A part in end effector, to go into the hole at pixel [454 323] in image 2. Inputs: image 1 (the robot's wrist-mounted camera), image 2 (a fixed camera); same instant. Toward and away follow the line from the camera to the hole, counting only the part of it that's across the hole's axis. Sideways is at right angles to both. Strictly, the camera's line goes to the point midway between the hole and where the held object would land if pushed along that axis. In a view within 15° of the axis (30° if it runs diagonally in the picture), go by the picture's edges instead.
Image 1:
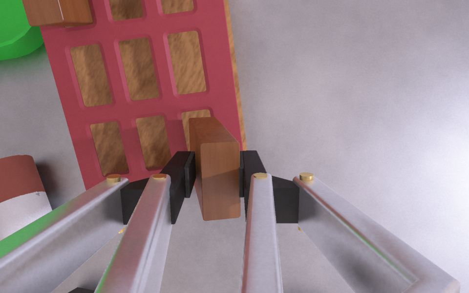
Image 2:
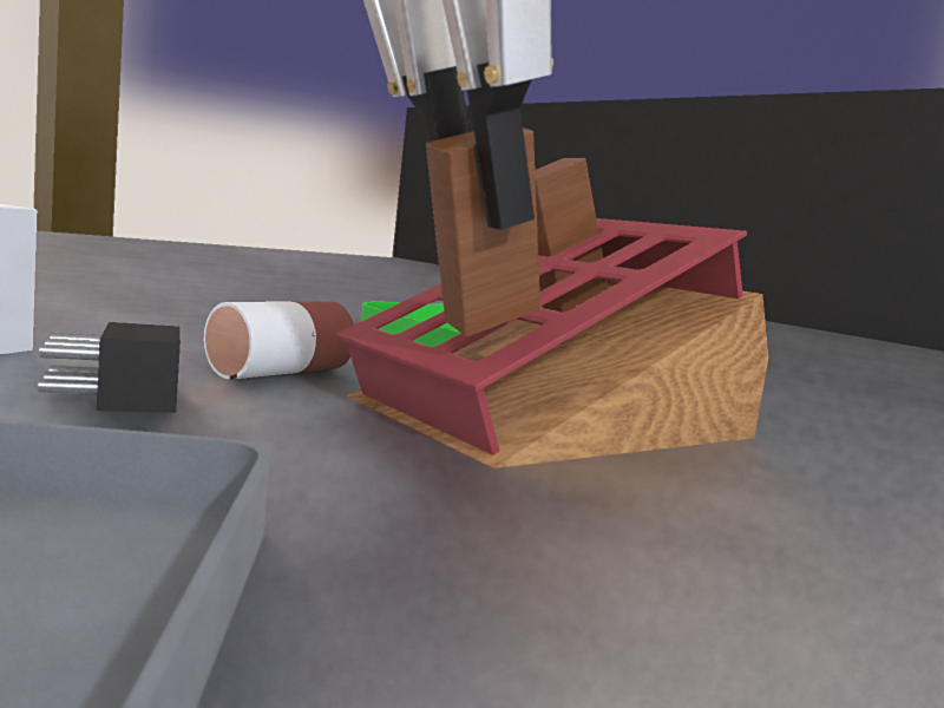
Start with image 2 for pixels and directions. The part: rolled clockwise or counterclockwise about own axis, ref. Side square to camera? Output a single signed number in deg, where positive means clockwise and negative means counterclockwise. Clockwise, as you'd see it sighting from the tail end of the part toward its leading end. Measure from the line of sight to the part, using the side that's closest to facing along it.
-31.4
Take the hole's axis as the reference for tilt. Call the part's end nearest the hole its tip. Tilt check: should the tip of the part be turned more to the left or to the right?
right
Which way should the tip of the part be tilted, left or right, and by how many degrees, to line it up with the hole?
Right, 8.3 degrees
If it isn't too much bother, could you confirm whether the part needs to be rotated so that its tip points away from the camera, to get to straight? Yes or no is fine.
No
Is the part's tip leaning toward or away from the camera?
It's leaning away from the camera.
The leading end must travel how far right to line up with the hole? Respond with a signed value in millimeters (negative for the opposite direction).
-14.3
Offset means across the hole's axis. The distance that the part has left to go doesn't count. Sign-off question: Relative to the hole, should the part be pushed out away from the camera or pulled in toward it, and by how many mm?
Out away from the camera, 24.9 mm
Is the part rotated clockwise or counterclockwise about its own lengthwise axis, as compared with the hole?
Clockwise
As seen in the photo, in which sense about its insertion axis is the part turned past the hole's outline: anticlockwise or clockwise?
clockwise
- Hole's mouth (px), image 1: [154, 144]
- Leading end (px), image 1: [203, 145]
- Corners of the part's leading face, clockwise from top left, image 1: [188, 117], [216, 116], [218, 171], [191, 173]
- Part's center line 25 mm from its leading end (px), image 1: [209, 157]
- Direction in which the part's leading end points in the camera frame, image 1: [-0.19, -0.23, 0.95]
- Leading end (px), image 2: [492, 315]
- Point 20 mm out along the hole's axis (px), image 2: [441, 275]
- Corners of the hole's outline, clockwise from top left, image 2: [408, 337], [473, 304], [499, 310], [432, 345]
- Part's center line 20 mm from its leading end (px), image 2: [489, 262]
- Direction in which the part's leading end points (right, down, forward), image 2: [0.08, 0.86, 0.50]
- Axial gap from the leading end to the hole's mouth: 9.1 mm
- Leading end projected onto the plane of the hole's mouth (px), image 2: [498, 338]
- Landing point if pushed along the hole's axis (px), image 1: [204, 140]
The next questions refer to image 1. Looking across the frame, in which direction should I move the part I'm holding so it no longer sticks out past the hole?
To the left.
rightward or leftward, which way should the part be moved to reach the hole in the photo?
leftward
